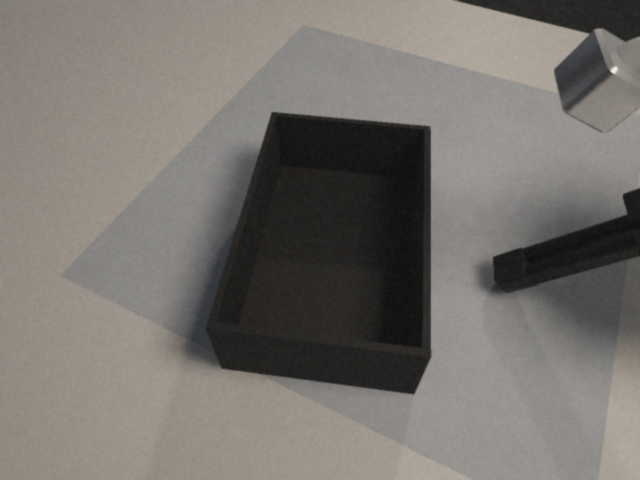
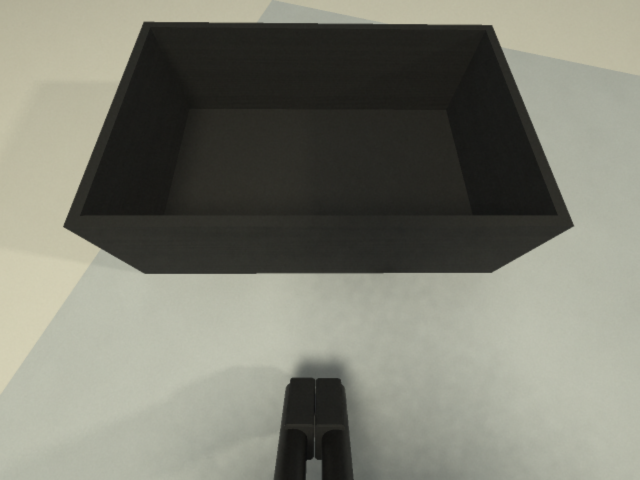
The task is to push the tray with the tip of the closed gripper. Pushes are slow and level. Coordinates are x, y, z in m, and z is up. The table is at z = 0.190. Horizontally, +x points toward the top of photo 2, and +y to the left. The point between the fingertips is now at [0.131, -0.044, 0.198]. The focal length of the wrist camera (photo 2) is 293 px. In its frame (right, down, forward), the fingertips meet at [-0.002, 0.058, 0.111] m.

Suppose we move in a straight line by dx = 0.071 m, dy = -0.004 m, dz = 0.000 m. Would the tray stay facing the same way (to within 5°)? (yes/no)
yes

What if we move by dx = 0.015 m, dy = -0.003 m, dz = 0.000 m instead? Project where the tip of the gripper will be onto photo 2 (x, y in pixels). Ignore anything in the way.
[323, 350]

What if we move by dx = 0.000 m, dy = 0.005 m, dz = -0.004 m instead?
[302, 392]
